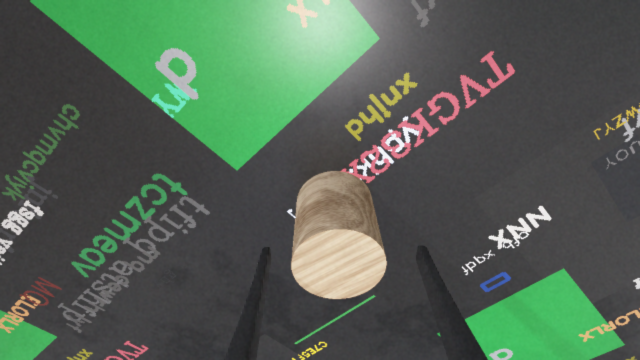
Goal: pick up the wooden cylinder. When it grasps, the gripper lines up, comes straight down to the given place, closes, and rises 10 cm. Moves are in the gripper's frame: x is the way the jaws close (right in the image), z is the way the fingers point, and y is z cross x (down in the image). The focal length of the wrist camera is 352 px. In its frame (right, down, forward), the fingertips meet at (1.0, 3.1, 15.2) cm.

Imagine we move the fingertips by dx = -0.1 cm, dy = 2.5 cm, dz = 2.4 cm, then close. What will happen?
It slips out as the fingers close.

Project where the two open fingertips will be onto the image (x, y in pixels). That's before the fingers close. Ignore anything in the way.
(277, 257) and (397, 255)

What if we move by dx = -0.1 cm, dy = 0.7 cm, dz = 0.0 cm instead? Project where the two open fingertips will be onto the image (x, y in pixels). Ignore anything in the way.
(269, 266) and (411, 264)

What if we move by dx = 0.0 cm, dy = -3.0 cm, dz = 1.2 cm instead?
(268, 180) and (419, 179)

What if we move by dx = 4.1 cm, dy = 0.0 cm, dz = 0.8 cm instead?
(363, 241) and (503, 239)

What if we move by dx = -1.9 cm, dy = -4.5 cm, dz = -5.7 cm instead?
(140, 281) and (419, 278)

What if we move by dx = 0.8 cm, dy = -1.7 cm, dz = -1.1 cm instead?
(285, 240) and (450, 238)

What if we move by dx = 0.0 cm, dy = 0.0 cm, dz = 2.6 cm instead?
(276, 217) and (404, 216)
